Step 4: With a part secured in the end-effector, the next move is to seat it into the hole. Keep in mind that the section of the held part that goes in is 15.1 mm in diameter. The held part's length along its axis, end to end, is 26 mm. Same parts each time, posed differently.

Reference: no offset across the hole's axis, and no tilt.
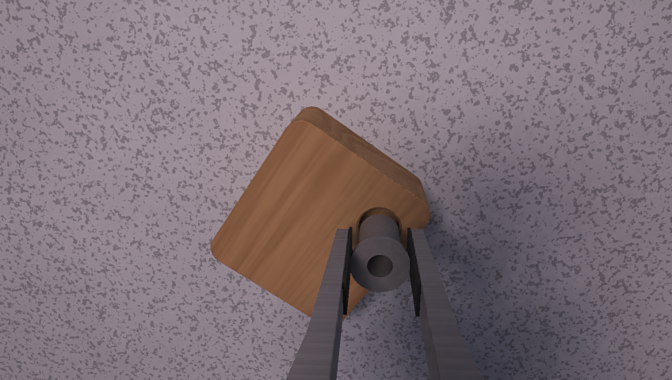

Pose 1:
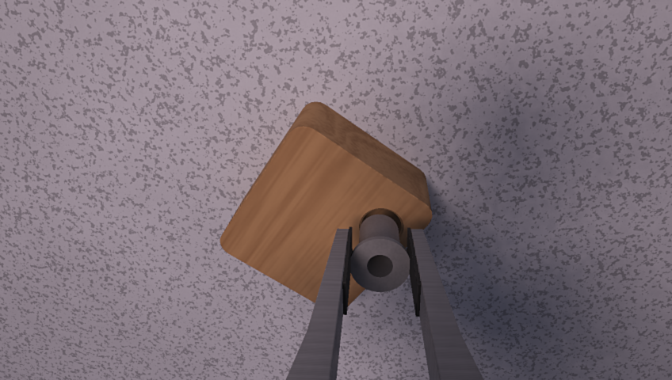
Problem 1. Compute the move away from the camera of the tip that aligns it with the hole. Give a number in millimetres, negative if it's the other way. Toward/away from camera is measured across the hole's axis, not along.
2.9

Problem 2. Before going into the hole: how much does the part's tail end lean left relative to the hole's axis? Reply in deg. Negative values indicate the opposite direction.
-2

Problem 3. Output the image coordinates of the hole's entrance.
[381, 227]

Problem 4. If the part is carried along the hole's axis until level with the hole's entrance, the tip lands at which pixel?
[379, 221]

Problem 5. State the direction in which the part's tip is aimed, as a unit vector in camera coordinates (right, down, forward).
[0.07, -0.36, 0.93]
